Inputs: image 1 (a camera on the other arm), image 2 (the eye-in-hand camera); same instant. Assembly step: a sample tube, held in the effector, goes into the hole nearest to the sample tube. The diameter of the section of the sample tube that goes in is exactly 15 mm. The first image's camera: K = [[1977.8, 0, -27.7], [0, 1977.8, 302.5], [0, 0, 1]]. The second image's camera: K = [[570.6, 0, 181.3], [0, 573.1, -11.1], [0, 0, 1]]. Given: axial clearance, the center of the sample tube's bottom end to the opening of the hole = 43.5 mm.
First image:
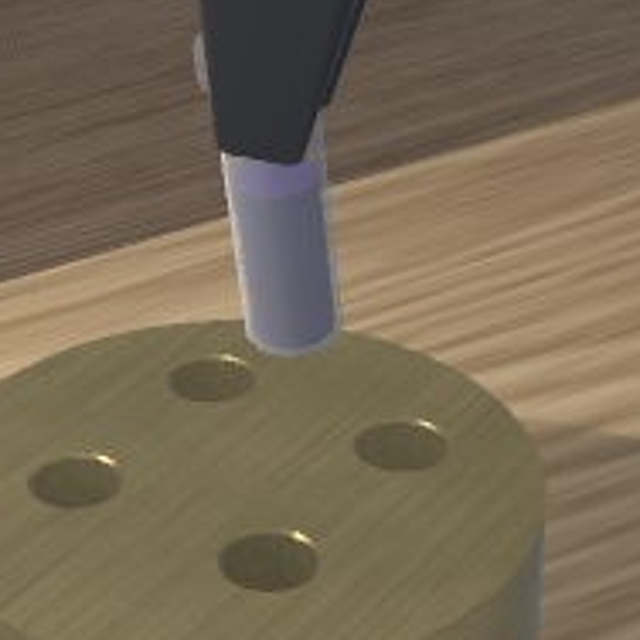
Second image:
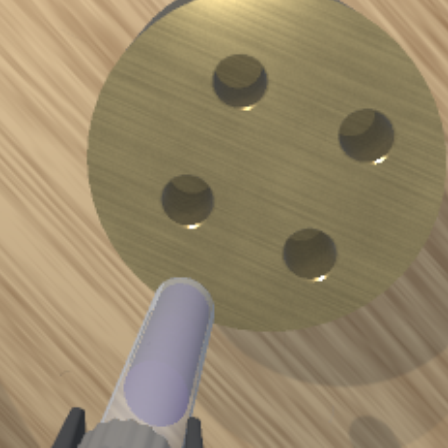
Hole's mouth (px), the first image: (269, 559)
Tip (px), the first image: (295, 331)
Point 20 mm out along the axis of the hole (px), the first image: (266, 460)
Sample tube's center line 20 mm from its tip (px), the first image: (281, 225)
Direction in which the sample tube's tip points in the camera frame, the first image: [0.19, 0.81, 0.56]
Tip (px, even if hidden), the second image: (184, 305)
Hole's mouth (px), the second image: (187, 201)
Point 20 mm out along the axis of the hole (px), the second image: (182, 235)
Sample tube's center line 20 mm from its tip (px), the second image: (166, 362)
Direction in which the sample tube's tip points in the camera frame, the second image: [0.19, -0.04, 0.98]
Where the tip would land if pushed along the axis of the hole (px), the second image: (193, 215)
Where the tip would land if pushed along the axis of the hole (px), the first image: (298, 555)

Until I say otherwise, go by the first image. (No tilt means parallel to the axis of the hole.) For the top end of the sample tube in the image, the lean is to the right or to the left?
left

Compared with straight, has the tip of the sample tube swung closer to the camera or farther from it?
farther

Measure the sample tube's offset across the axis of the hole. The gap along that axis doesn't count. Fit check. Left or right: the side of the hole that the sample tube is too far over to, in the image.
Right

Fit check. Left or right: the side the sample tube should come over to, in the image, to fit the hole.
Left

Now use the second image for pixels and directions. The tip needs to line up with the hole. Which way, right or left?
Left

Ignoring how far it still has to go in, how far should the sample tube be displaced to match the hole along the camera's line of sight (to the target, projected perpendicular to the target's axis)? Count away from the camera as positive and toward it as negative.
-4.3 mm

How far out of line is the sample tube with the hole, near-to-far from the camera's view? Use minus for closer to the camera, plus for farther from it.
+4.3 mm
